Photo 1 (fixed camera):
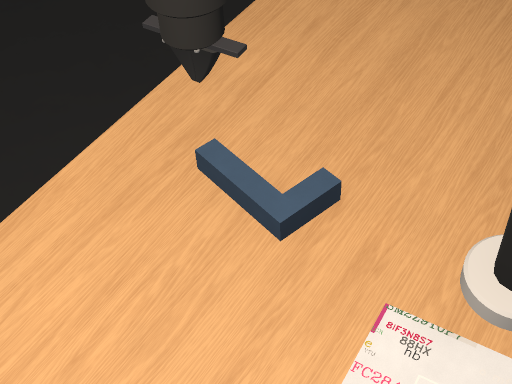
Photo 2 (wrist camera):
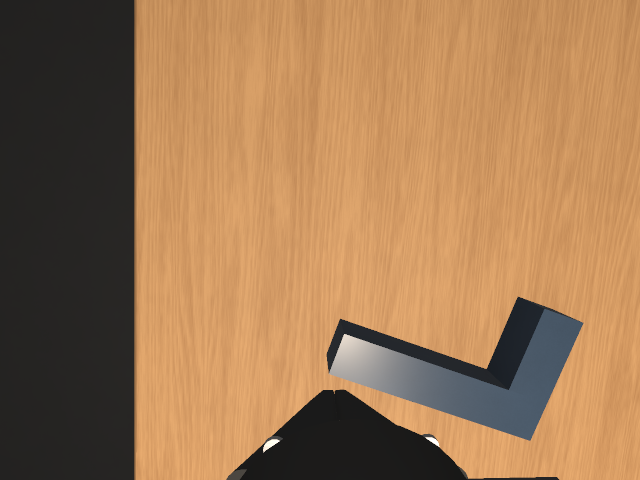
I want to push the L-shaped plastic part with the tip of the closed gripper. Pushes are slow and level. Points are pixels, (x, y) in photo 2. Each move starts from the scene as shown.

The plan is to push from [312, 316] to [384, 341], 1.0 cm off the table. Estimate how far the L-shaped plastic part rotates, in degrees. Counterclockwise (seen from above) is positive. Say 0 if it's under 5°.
0

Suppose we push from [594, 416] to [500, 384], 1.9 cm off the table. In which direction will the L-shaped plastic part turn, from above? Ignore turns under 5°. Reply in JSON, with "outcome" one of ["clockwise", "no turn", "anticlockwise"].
{"outcome": "no turn"}

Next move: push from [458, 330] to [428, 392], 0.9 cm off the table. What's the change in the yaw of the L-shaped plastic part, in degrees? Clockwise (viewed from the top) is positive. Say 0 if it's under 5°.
-20
